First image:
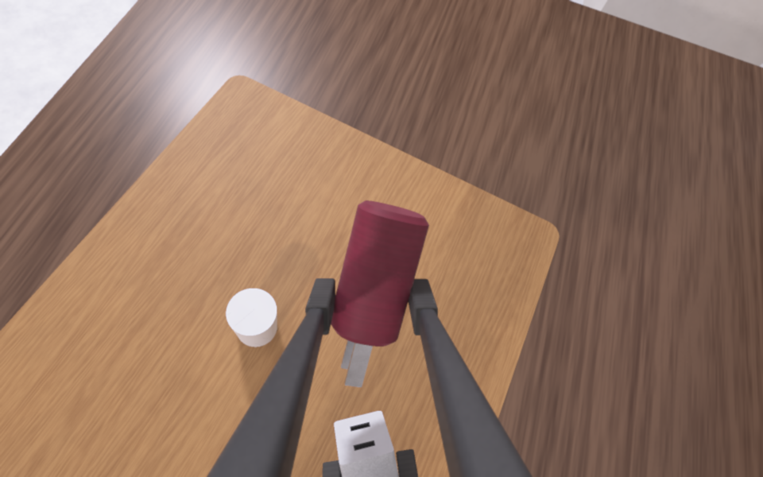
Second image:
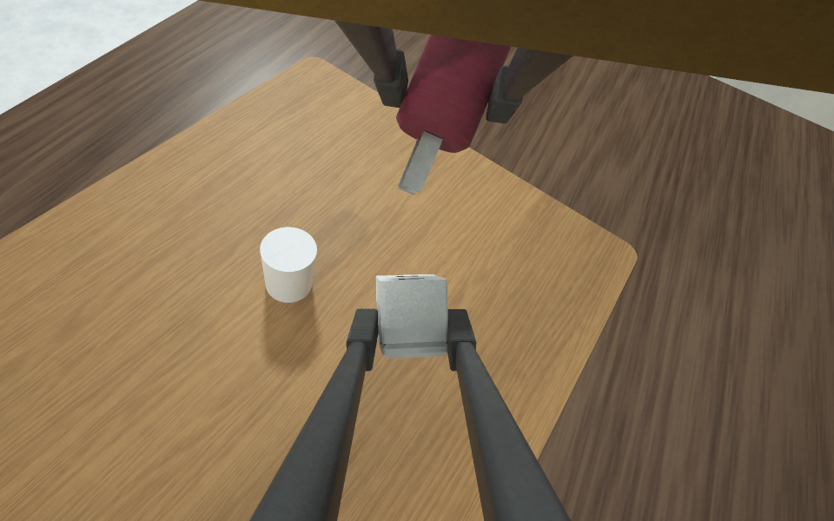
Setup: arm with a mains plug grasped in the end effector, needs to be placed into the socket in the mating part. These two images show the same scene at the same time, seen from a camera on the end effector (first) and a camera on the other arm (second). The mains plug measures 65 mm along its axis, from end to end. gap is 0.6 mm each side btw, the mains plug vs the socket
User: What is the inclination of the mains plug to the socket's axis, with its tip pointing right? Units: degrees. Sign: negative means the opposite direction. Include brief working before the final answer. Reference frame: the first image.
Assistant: Tip at [350, 377]
50 mm back along its center line: [383, 249]
If it were straight, that would be at [325, 248]
The difference has a component of 57.3 px right
At about 2.84 px/mm, that's 57.3 / 2.84 = 20.2 mm
Its back end leans asin(20.2 / 50) = 24° that way, so its tip points left
=> -24

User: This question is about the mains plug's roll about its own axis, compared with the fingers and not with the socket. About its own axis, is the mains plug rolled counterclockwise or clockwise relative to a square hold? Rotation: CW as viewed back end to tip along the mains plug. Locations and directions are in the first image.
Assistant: Counterclockwise

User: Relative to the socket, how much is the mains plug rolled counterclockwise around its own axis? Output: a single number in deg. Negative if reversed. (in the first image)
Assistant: 1

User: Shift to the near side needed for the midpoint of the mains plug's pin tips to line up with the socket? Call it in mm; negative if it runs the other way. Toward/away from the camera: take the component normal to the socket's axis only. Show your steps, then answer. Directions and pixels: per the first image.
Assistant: The first image: tip at [350, 377], socket at [362, 435]
The second image: tip at [408, 190], socket at [409, 277]
Let g be the gap along the axis, d the offset away from the first image's camera, and s the offset to the right in the first image
s ≈ 0.0 mm
In the first image it looks 20.8 mm out along the axis: 0.83 g + 0.56 d = 20.8
In the second image it looks 27.9 mm out along the axis: 1.0 g + 0.07 d + 0.01 s = 27.9
Solving: g = 28.2 mm, d = -4.7 mm
=> -4.7

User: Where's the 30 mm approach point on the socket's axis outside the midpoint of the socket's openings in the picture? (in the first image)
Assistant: [348, 367]

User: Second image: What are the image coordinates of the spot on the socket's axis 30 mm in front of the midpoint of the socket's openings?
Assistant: [407, 186]

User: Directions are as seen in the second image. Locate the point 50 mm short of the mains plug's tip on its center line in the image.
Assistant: [468, 45]

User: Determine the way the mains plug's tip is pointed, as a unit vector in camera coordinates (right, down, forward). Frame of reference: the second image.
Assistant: [-0.38, 0.92, 0.01]

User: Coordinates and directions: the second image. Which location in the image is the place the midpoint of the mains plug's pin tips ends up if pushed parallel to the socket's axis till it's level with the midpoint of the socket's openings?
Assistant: [410, 278]

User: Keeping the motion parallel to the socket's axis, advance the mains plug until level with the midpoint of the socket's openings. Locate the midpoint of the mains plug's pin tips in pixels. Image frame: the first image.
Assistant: [363, 442]
